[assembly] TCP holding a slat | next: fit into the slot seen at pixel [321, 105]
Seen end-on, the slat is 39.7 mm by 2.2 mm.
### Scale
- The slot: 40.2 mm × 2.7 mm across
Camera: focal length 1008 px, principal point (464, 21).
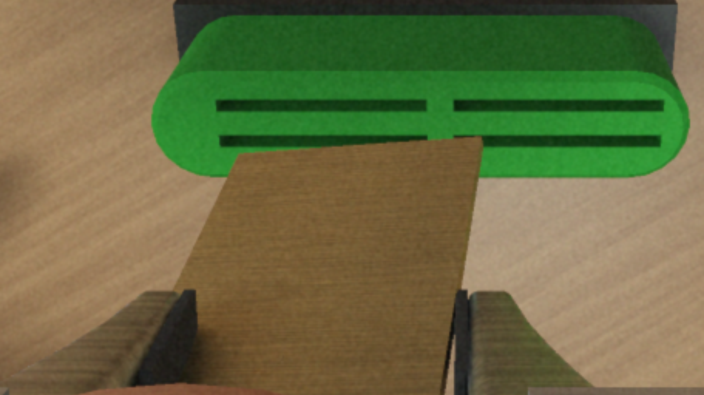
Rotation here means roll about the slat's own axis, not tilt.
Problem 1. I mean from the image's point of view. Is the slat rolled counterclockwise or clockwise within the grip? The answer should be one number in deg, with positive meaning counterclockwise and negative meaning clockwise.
10
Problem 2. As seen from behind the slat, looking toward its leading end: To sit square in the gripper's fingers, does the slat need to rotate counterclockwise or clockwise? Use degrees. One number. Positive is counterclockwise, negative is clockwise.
-10
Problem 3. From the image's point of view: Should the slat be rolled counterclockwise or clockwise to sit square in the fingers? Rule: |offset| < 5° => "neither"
clockwise
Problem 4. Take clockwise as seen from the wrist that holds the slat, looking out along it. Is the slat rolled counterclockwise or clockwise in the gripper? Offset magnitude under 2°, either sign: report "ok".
counterclockwise
